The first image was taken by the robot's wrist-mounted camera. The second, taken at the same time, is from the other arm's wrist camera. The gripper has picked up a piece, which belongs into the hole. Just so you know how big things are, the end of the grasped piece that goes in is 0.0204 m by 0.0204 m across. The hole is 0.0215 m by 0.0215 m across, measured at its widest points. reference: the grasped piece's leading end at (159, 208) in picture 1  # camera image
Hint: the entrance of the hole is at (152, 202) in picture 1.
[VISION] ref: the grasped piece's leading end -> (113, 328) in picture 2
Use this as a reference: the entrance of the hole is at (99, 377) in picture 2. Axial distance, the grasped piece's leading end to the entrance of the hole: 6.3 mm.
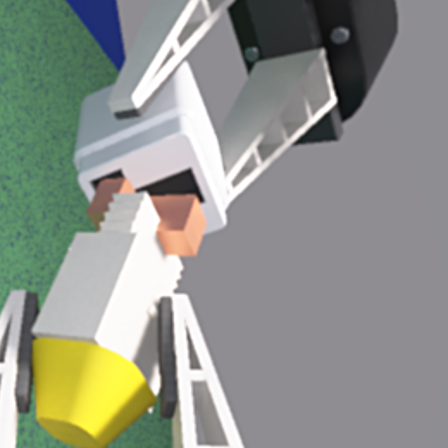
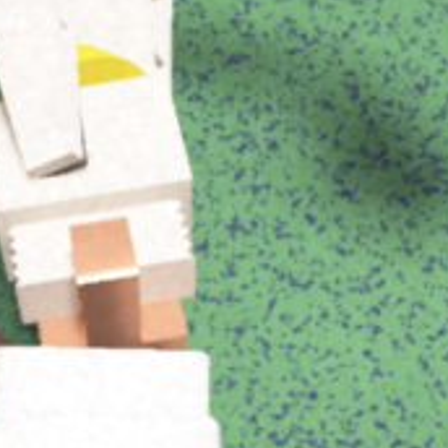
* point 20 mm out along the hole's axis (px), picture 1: (154, 253)
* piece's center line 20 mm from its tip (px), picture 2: (95, 226)
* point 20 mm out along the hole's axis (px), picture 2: (104, 238)
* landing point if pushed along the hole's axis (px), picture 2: (112, 374)
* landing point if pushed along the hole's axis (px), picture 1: (158, 193)

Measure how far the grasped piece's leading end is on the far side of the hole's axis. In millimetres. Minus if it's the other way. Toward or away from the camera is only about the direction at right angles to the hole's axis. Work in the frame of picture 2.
-2

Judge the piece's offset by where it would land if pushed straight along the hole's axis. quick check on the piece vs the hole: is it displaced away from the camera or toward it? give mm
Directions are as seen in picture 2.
toward the camera, 2 mm

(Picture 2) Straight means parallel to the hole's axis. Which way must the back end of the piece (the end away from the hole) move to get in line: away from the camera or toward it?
Toward it

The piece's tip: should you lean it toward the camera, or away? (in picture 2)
away

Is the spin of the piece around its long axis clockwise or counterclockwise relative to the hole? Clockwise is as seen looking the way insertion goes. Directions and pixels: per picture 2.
clockwise

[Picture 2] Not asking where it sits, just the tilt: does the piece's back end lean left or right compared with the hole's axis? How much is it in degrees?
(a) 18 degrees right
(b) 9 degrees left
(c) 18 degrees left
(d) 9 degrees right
b

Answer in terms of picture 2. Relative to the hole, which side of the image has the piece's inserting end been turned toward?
Right
